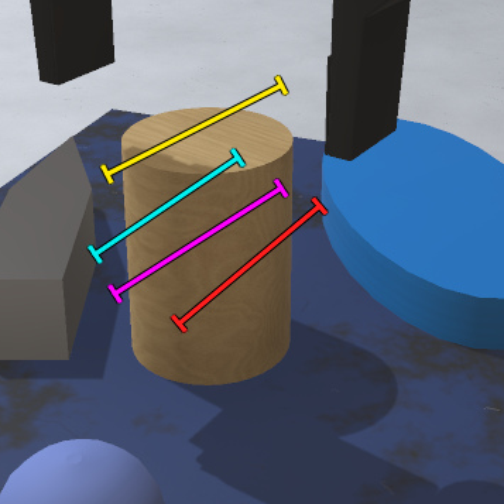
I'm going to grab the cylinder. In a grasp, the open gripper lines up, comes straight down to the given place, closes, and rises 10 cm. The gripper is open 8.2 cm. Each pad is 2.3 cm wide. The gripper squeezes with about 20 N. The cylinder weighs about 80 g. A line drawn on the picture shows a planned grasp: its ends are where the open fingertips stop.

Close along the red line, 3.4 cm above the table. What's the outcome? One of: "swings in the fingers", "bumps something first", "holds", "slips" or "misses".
holds
